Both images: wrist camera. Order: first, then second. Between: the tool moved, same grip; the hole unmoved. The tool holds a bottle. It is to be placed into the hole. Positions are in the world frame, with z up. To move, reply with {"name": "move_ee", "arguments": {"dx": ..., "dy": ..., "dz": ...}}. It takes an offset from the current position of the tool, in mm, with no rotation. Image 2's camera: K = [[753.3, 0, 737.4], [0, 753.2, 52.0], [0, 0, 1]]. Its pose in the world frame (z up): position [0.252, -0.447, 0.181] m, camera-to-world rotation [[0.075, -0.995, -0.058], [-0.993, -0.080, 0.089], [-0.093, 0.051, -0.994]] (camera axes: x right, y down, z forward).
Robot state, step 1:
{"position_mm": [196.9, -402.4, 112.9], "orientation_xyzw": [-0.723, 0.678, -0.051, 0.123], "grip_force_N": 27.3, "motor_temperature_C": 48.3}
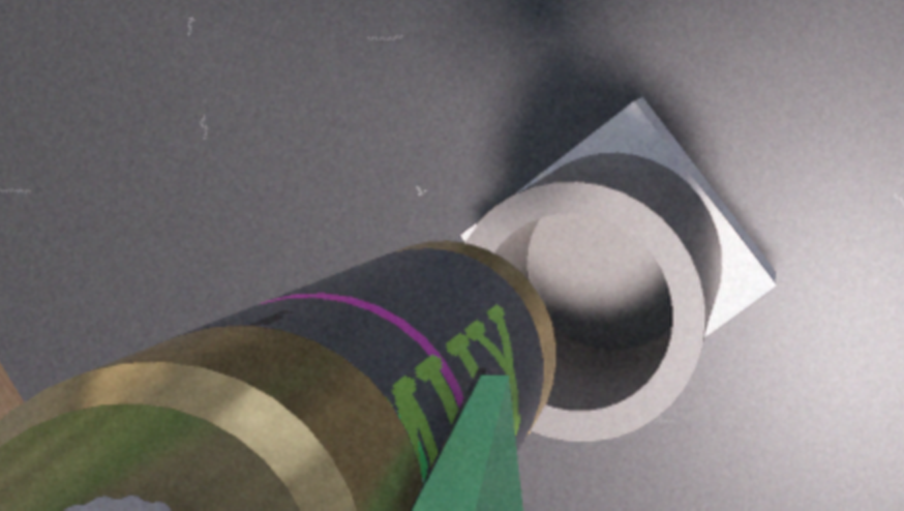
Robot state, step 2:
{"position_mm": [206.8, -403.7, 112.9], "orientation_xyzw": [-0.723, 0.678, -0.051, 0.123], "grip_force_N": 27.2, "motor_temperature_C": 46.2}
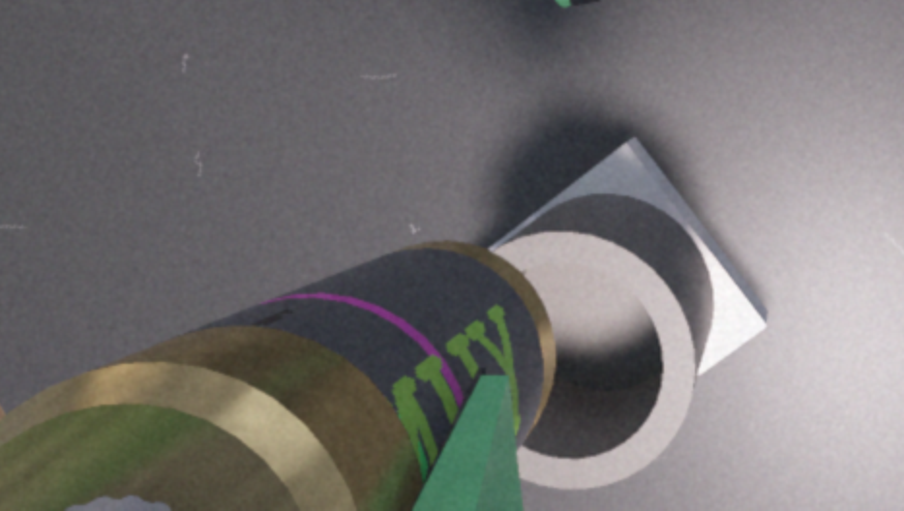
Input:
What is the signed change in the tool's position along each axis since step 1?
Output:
[9.9, -1.3, 0.0]
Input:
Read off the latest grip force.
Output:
27.2 N
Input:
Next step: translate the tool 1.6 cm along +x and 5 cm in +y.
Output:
{"name": "move_ee", "arguments": {"dx": 16.0, "dy": 50.0, "dz": 0.0}}
